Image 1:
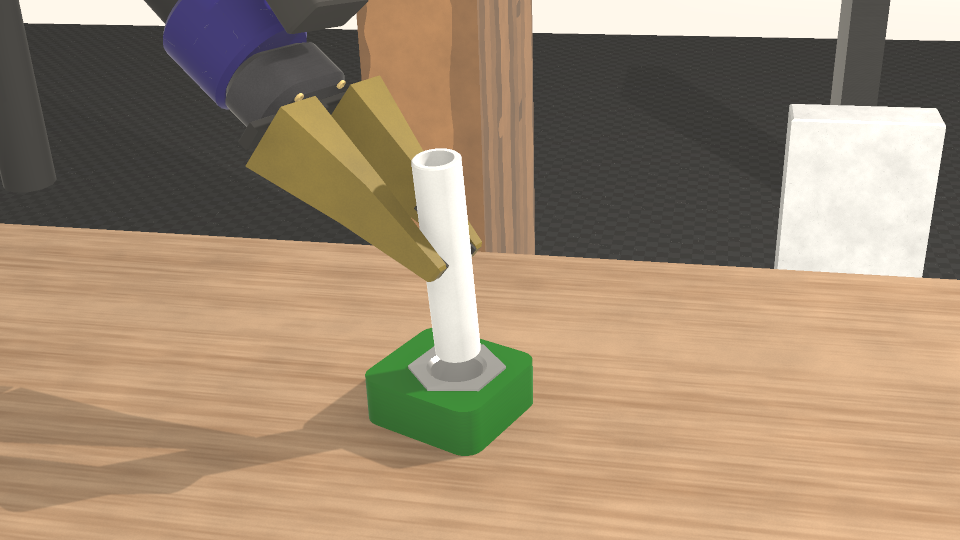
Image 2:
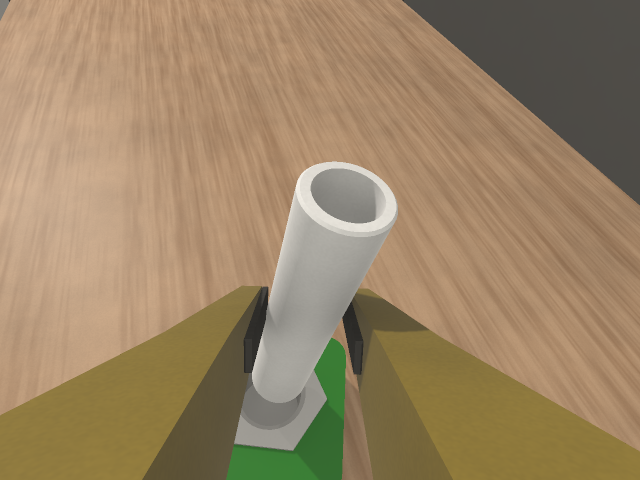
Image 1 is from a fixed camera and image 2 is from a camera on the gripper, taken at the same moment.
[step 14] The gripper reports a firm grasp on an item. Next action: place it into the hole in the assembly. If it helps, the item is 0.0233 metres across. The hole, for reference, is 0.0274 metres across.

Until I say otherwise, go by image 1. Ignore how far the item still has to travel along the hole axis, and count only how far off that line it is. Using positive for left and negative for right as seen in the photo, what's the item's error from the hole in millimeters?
-1 mm
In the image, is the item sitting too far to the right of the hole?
Yes
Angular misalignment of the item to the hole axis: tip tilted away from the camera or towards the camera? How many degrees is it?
away, 4°
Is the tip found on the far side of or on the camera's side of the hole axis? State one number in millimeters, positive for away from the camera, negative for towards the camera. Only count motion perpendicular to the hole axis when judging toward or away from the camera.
-4
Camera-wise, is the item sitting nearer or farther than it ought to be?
nearer
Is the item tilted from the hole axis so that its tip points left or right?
right
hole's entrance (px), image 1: (456, 366)
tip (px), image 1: (458, 349)
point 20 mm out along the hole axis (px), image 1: (455, 332)
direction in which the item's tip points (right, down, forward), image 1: [0.08, 0.86, 0.51]
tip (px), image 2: (279, 374)
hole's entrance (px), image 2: (270, 391)
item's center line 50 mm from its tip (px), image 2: (300, 319)
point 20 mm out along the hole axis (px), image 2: (272, 374)
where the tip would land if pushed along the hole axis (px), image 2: (278, 385)
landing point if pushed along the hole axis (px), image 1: (459, 370)
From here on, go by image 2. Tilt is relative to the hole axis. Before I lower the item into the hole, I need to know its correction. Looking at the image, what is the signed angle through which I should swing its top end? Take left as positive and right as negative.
5°
